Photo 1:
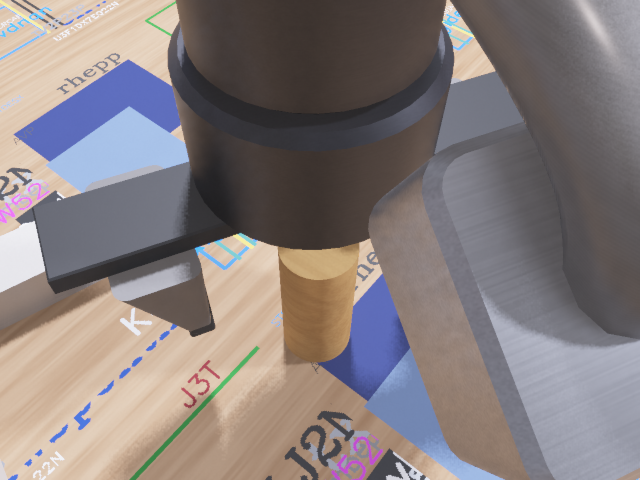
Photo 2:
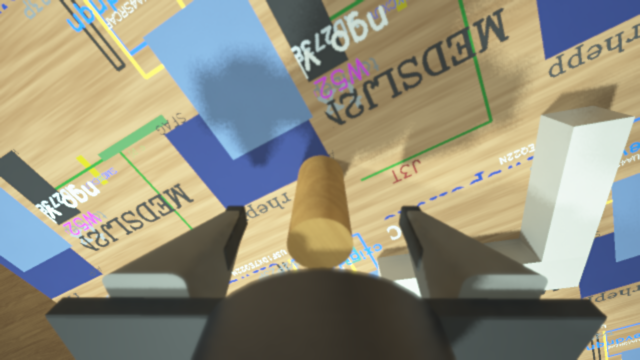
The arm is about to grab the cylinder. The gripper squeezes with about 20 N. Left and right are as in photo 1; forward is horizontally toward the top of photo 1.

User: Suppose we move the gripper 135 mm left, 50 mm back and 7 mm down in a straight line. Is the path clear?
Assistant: No.
